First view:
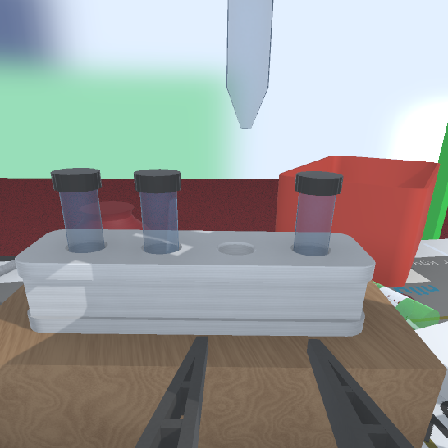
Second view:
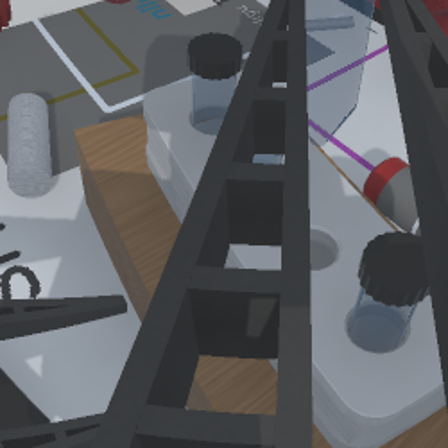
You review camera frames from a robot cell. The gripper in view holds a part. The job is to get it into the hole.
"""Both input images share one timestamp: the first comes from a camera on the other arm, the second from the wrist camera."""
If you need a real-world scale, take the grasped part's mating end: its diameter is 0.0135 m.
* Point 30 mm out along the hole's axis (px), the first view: x=238, y=169
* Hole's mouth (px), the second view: x=311, y=247
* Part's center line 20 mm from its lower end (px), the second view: x=328, y=68
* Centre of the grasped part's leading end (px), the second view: x=318, y=141
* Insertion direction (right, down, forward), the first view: [-0.01, 0.90, 0.44]
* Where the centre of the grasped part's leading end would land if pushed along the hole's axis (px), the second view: x=299, y=258
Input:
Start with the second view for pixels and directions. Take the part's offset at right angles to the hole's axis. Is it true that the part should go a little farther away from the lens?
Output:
Yes
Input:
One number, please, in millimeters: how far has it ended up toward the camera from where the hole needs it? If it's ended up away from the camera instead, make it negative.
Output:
+4.6 mm
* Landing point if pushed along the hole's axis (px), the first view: x=241, y=252
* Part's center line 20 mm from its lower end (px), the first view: x=248, y=58
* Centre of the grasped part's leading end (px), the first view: x=245, y=128
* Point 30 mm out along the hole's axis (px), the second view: x=324, y=171
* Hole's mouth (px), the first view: x=236, y=248
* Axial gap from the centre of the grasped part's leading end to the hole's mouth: 43.8 mm
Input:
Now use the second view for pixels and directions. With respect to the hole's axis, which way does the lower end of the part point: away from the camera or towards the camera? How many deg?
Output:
0°
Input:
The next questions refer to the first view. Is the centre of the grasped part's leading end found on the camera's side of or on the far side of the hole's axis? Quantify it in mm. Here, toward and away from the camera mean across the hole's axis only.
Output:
4.8 mm to the camera's side
